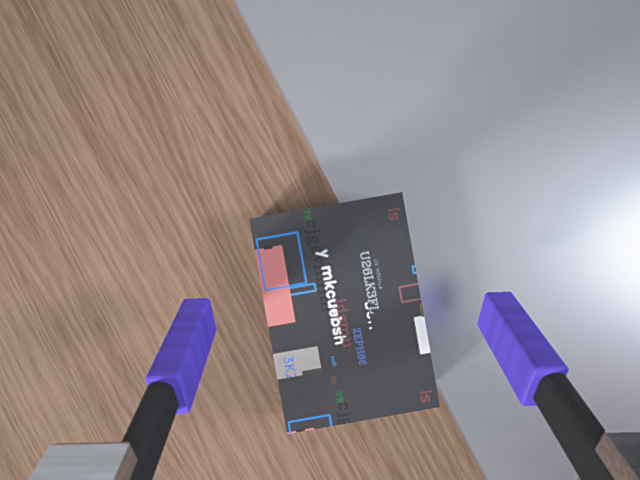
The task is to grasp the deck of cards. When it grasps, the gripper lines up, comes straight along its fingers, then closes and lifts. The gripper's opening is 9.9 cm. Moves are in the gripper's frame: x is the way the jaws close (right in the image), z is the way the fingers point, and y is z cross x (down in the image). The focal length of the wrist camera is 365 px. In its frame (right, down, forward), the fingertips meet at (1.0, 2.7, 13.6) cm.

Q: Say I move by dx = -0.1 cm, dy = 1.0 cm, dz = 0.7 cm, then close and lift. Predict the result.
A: It's held firmly, and lifts cleanly.

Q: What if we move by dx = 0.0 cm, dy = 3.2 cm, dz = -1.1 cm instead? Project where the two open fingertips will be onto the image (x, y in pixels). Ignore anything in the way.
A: (220, 396) and (475, 390)
